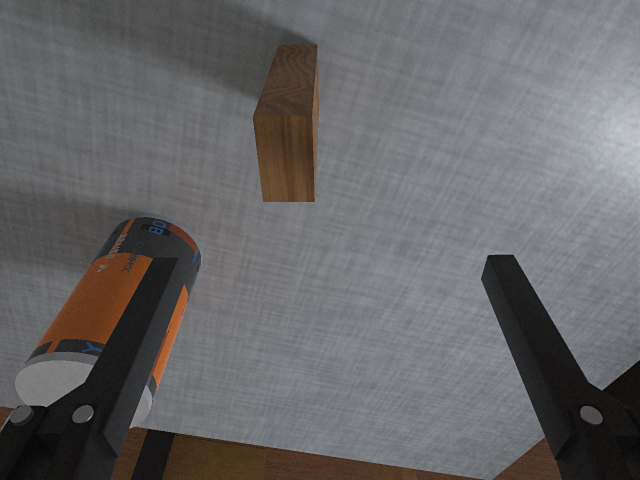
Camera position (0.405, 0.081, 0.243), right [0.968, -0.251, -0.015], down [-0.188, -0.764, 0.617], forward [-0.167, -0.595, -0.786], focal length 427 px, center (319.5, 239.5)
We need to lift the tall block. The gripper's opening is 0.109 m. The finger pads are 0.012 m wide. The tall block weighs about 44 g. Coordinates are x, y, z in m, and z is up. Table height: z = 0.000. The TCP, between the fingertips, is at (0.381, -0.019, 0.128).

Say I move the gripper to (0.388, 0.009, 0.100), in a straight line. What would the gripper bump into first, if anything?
Nothing

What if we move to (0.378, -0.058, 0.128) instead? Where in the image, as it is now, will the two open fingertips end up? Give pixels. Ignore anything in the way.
(215, 338) and (477, 337)

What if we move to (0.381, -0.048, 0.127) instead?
(214, 319) and (484, 318)

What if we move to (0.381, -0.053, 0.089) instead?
(234, 266) and (462, 265)

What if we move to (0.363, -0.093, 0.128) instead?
(216, 389) and (447, 389)

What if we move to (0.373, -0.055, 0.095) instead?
(218, 280) and (448, 278)

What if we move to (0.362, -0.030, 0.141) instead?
(135, 323) and (437, 322)

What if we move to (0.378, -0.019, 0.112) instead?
(185, 242) and (464, 240)

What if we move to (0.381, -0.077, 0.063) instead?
(258, 266) and (453, 265)
